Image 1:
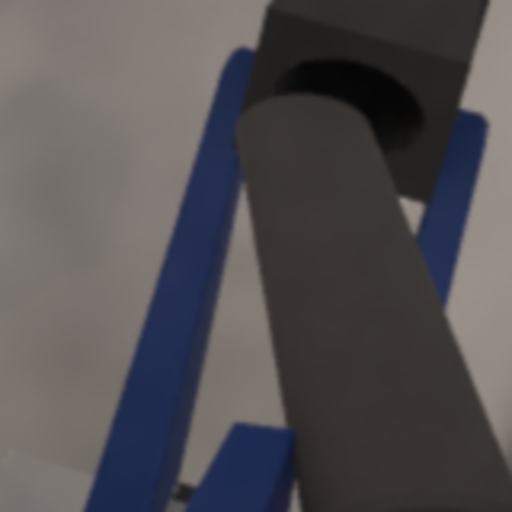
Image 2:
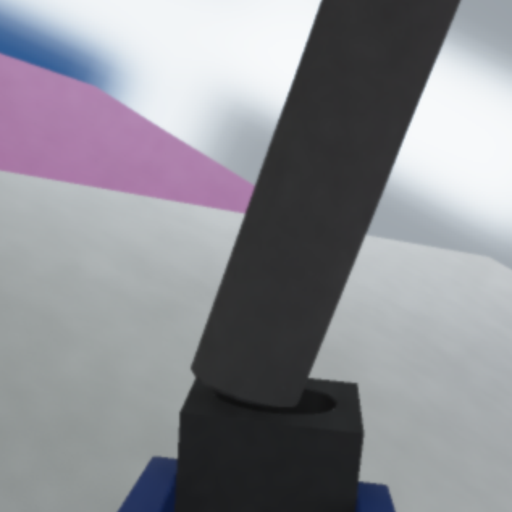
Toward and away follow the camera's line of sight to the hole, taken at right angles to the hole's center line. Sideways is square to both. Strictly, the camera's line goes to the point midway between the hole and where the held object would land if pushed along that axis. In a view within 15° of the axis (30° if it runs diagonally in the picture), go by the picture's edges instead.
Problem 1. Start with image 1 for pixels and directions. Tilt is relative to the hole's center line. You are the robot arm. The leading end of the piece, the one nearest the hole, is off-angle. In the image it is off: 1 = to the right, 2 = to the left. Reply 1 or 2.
2

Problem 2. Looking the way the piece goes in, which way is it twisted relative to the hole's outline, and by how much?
Counterclockwise, 8°

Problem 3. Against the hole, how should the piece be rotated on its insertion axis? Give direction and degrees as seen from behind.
Clockwise 8°

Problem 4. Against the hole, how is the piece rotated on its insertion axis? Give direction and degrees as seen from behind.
Anticlockwise 8°

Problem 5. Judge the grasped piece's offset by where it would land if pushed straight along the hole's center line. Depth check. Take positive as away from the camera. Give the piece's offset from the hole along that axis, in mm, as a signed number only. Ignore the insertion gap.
+4.9

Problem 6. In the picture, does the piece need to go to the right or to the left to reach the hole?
It needs to go to the right.
